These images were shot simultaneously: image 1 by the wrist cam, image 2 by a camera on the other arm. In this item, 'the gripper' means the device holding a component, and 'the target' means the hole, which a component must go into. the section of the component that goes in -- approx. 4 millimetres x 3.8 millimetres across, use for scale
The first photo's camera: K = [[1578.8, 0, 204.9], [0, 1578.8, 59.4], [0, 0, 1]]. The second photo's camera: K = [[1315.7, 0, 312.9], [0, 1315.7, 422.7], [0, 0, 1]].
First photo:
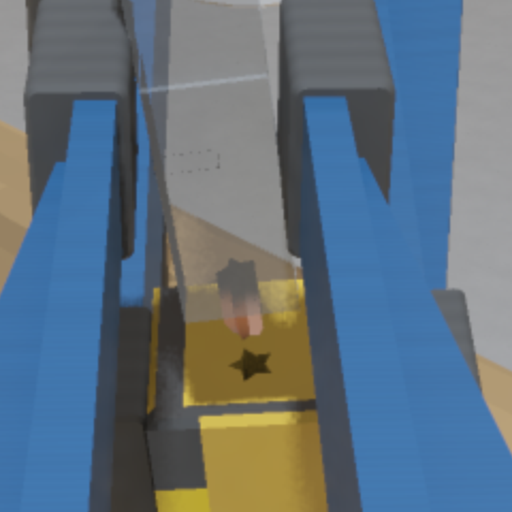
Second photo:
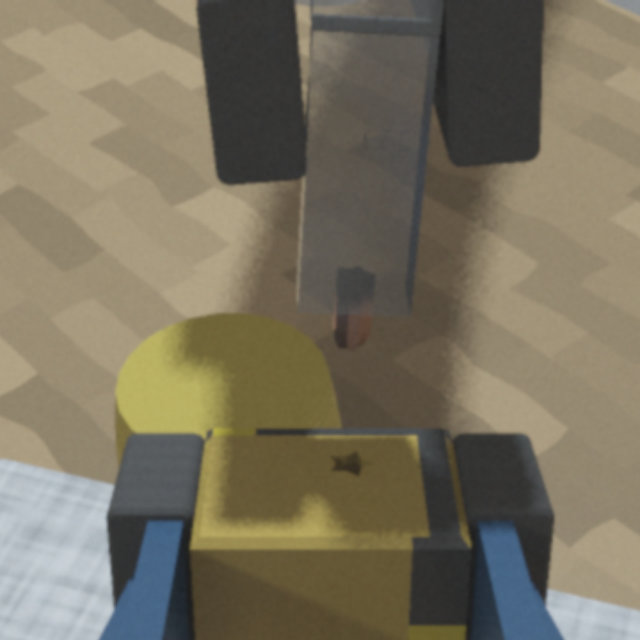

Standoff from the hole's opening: 10.5 mm
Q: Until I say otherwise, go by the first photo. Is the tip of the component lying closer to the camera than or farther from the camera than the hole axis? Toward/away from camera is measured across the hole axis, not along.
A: Closer
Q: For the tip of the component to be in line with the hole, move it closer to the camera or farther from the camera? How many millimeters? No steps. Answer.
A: Farther, 5.9 mm
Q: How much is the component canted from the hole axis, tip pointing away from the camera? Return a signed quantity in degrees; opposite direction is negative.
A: 0.0
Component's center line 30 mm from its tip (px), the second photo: (372, 49)
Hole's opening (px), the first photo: (251, 364)
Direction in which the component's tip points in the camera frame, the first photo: [0.14, 0.82, 0.55]
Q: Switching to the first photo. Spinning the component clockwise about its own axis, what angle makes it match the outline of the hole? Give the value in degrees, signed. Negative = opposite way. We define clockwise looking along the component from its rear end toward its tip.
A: +1.5
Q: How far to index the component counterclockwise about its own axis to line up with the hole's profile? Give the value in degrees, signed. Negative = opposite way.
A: -1.5
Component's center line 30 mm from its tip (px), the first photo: (206, 84)
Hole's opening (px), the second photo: (350, 463)
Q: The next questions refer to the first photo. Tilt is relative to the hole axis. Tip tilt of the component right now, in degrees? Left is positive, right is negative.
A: -3.2°
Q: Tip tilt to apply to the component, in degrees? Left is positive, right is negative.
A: +3.2°
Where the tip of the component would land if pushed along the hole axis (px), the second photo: (347, 433)
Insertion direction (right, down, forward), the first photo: [0.08, 0.83, 0.55]
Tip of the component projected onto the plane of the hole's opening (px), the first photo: (253, 405)
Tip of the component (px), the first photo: (247, 330)
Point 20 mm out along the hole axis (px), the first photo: (238, 218)
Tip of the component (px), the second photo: (349, 345)
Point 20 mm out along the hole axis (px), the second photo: (353, 284)
